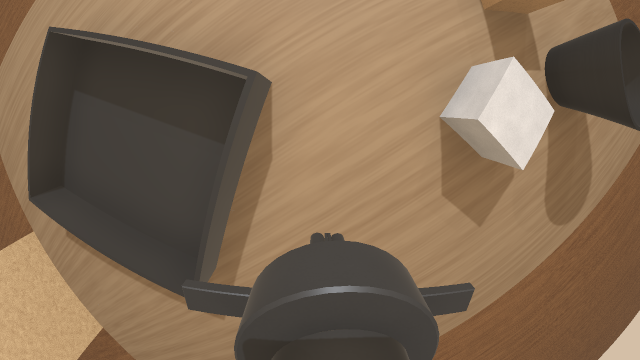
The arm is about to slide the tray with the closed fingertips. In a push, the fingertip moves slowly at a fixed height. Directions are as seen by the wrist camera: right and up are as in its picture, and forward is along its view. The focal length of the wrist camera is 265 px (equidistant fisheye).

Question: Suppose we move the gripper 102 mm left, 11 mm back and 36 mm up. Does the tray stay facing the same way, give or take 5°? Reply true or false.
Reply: true

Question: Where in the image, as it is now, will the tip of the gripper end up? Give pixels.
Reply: [166, 181]

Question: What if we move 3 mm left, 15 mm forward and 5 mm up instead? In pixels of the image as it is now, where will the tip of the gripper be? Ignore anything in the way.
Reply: [322, 228]

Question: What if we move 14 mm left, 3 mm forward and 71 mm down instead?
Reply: [306, 334]
